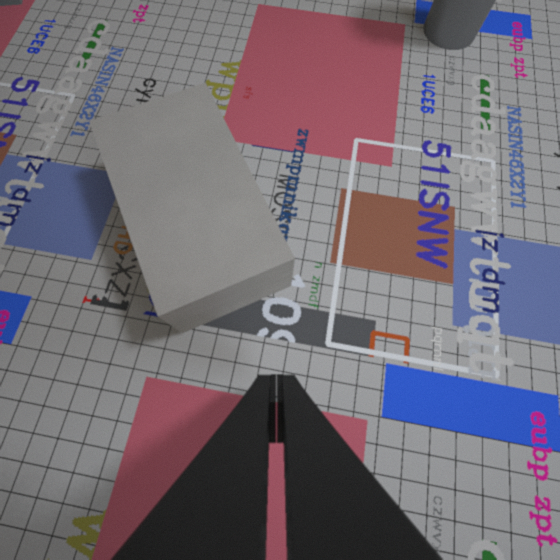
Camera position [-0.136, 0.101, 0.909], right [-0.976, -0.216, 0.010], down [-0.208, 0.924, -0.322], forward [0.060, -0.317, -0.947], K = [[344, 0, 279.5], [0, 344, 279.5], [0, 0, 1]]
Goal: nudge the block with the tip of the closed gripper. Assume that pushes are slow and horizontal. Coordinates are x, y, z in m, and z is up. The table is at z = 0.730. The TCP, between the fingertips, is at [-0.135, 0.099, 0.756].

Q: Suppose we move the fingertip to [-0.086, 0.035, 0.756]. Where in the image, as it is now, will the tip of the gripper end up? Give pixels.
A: [208, 235]

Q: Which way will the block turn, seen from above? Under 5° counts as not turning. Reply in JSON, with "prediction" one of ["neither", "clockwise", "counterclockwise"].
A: {"prediction": "neither"}
